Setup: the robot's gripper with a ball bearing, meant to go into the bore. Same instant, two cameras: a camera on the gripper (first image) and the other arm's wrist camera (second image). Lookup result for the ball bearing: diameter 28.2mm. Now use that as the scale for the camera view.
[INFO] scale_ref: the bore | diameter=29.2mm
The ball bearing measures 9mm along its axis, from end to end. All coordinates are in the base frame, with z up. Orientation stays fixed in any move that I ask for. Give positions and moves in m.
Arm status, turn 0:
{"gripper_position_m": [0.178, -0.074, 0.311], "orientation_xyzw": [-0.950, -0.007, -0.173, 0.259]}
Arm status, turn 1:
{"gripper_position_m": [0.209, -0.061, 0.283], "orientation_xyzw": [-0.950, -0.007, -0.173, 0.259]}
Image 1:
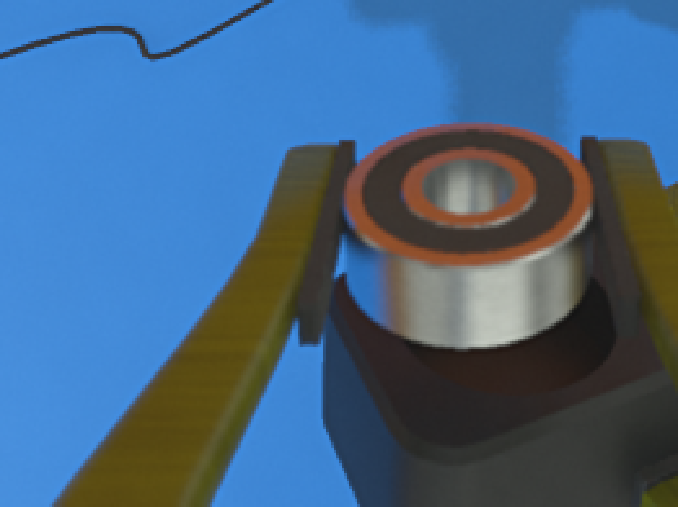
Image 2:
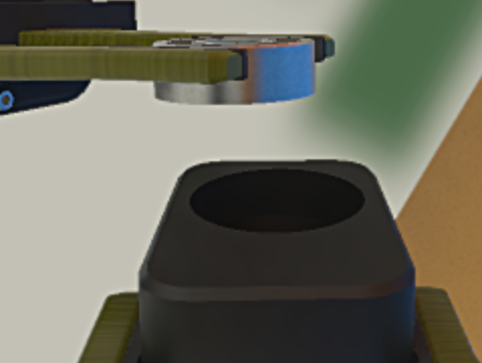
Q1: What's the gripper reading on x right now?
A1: 0.209 m
